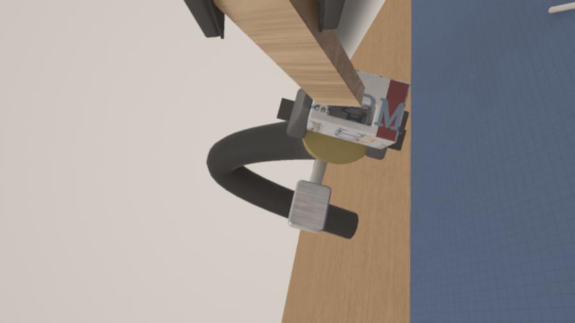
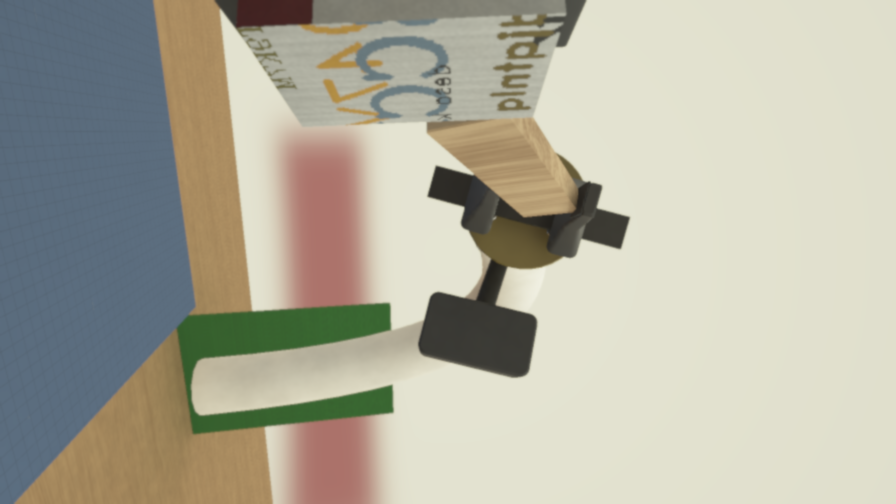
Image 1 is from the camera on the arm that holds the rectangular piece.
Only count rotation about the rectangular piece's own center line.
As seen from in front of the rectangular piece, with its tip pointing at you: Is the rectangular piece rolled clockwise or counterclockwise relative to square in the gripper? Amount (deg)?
Counterclockwise, 16 degrees

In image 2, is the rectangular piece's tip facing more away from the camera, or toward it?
Toward

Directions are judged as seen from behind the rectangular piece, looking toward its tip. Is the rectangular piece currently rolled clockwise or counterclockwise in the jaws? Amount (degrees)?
Clockwise, 16 degrees
